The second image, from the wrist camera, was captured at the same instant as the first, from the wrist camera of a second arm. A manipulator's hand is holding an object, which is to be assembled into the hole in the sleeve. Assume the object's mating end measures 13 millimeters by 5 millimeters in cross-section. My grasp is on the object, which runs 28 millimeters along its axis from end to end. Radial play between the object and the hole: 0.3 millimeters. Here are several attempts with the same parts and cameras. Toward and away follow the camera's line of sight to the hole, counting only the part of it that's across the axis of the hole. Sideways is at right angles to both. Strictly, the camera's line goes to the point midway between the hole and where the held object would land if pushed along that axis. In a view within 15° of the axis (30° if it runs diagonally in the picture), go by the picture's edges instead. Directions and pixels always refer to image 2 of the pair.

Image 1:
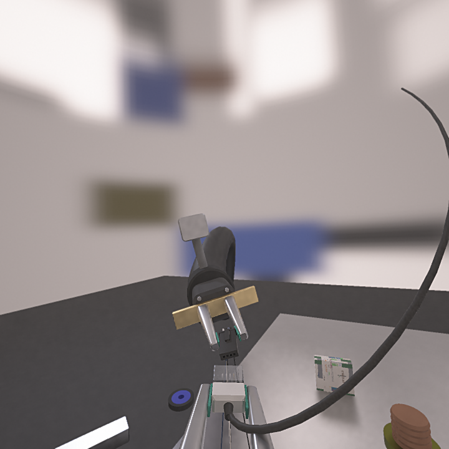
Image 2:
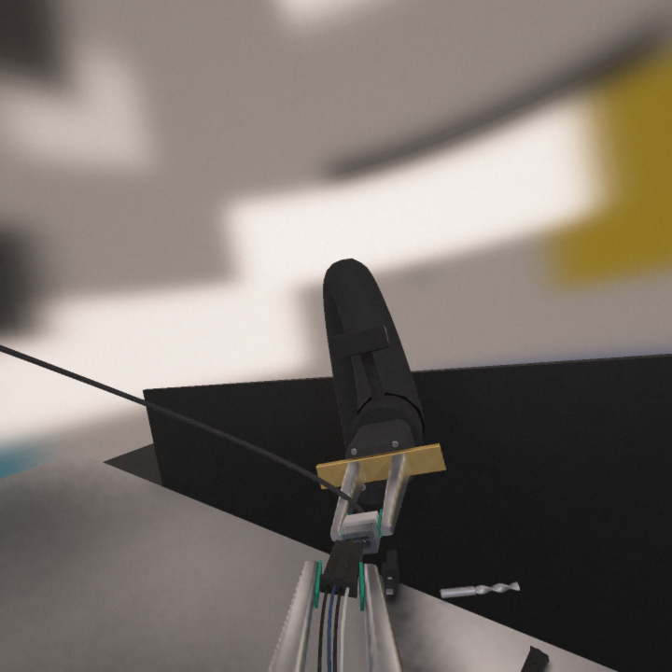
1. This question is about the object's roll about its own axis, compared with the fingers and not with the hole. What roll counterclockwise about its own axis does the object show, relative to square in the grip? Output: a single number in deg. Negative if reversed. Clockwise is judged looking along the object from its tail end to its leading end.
1
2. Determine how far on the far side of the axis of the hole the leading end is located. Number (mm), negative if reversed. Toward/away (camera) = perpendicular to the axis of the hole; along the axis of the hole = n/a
-2.8
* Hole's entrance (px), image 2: [356, 543]

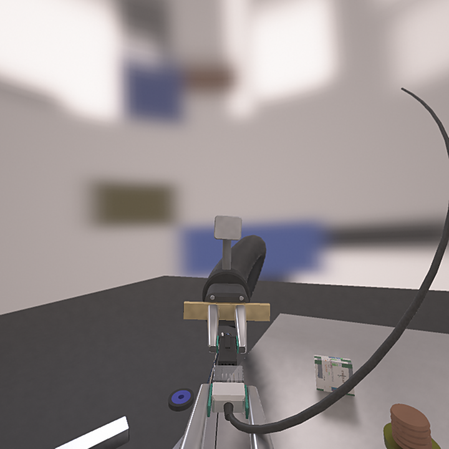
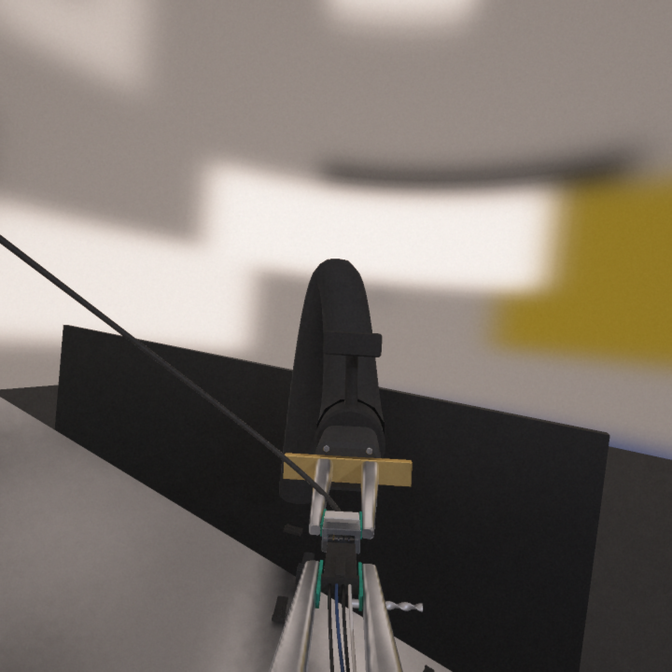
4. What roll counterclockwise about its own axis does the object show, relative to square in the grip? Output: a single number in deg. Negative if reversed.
0
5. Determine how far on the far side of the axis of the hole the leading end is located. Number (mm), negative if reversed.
0.0
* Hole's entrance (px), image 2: [341, 541]

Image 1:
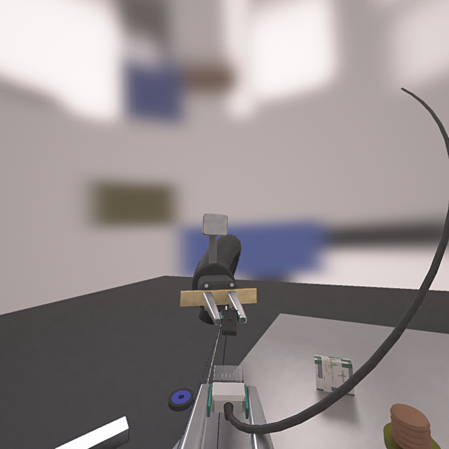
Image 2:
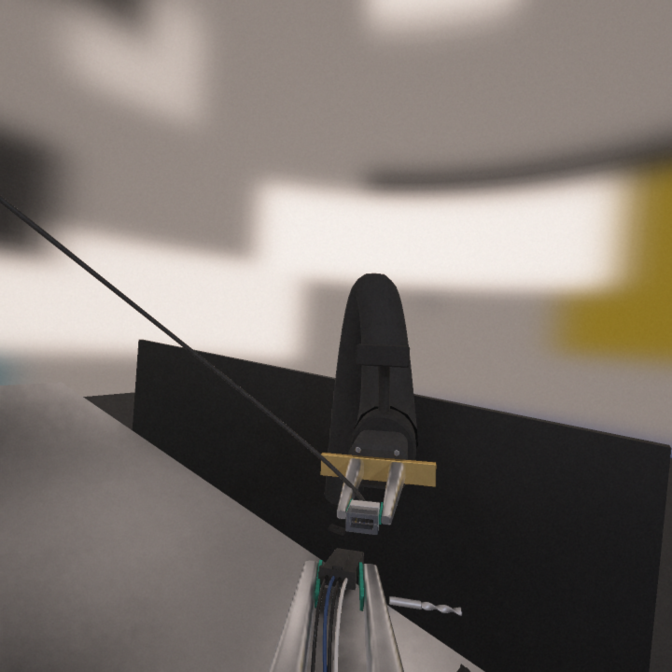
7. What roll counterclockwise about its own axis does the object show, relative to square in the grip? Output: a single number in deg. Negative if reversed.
-2
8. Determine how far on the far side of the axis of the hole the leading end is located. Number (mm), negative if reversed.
-0.5
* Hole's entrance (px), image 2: [361, 523]

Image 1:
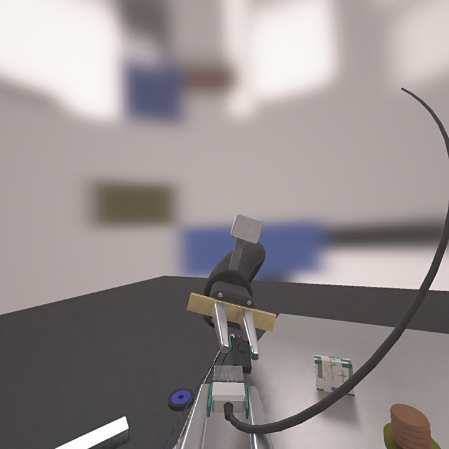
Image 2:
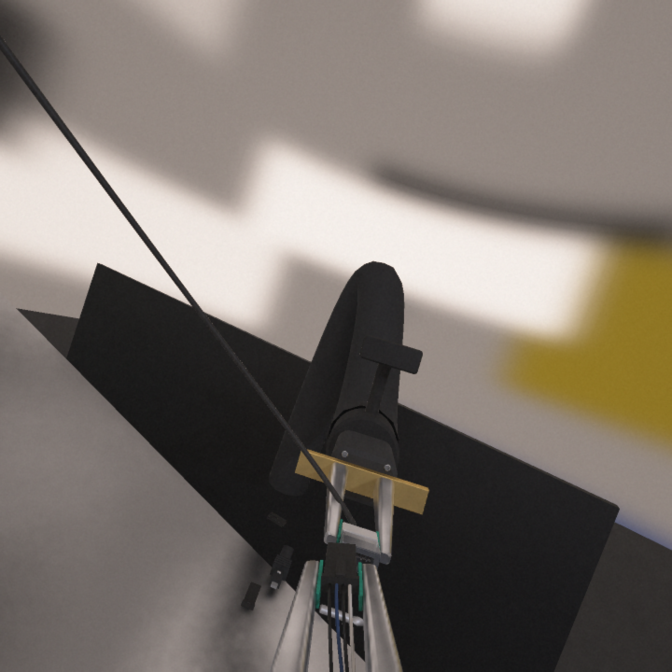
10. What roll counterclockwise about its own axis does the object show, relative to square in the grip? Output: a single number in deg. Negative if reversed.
-1
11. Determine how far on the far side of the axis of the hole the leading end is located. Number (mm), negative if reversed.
-4.9
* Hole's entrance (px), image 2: [358, 560]
